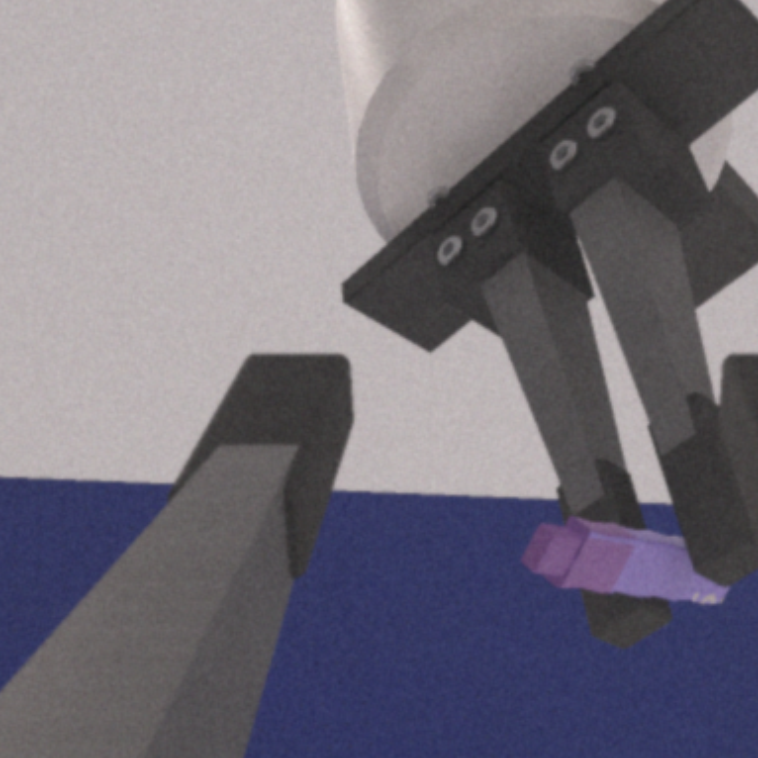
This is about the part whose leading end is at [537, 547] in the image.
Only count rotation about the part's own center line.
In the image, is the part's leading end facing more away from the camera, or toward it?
Toward
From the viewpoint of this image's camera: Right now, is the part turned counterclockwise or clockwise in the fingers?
Counterclockwise
